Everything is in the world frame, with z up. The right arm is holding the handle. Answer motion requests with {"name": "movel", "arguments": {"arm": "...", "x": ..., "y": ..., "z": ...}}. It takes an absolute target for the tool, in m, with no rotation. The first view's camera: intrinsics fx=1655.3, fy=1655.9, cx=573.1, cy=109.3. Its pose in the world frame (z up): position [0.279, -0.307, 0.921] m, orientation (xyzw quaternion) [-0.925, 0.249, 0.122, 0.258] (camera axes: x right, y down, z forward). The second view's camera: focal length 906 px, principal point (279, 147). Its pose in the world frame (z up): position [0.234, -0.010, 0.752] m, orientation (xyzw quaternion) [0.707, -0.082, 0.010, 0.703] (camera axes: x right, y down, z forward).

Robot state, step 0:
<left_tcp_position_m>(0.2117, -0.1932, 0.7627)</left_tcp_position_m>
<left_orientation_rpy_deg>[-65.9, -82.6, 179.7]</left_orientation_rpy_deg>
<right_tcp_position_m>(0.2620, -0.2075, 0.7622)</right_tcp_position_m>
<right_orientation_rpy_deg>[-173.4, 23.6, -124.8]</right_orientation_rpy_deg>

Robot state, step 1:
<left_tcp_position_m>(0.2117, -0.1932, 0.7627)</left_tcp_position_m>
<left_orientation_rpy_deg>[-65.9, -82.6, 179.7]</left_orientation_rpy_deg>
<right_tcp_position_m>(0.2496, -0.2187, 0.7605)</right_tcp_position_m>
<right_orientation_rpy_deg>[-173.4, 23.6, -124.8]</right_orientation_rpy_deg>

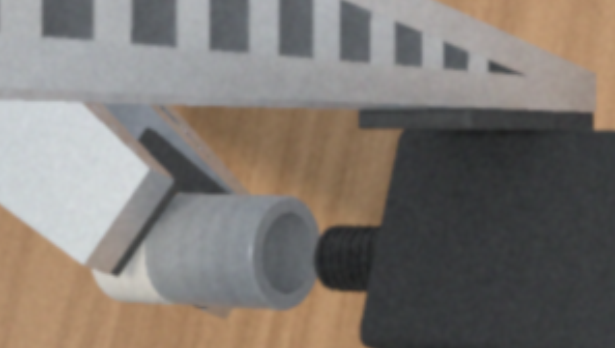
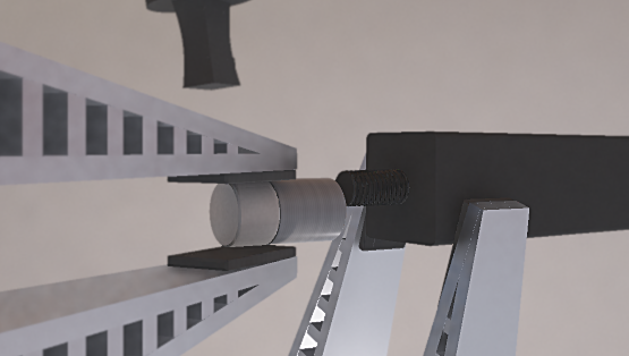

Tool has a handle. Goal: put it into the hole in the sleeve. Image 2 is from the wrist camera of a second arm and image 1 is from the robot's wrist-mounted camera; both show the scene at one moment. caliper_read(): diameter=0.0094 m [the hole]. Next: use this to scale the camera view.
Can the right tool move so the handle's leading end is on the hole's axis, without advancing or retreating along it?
{"name": "movel", "arguments": {"arm": "right", "x": 0.2486, "y": -0.2193, "z": 0.7647}}

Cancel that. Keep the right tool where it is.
{"name": "movel", "arguments": {"arm": "right", "x": 0.2496, "y": -0.2187, "z": 0.7605}}

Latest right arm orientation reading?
[-173.4, 23.6, -124.8]
